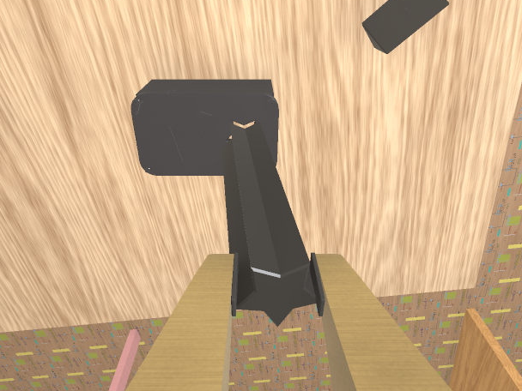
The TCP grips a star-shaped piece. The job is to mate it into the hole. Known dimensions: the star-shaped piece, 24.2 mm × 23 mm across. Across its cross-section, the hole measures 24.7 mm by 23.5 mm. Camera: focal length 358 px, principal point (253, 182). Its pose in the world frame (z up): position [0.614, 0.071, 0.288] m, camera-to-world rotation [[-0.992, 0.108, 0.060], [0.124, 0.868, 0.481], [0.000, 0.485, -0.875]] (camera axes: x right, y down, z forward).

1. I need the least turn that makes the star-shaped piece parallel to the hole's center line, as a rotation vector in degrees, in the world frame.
[1, 6, 0]

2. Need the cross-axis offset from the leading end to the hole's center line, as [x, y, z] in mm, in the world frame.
[5.2, 22.7, 0.0]

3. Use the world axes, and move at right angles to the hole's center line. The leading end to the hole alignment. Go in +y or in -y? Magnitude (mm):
22.7 mm +y

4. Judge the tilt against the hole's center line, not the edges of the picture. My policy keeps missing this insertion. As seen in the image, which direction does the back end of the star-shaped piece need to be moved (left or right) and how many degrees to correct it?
Left, 6 degrees

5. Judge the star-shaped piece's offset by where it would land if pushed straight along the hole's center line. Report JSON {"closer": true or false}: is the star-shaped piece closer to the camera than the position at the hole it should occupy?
{"closer": true}

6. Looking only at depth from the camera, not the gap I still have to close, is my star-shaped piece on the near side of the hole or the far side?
It's on the near side.
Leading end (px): (244, 140)
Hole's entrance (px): (243, 135)
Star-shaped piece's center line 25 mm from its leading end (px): (249, 162)
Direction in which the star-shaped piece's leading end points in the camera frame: [-0.11, -0.49, 0.87]
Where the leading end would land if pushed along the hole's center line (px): (246, 103)
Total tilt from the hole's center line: 6 degrees
